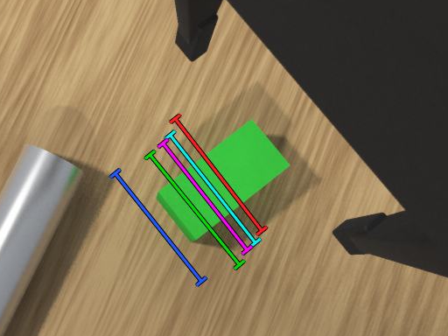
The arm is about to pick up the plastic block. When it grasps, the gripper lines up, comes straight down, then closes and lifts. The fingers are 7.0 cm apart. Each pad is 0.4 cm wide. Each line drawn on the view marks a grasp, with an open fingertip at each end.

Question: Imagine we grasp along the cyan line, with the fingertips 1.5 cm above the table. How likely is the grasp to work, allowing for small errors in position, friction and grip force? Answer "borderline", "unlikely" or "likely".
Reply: likely
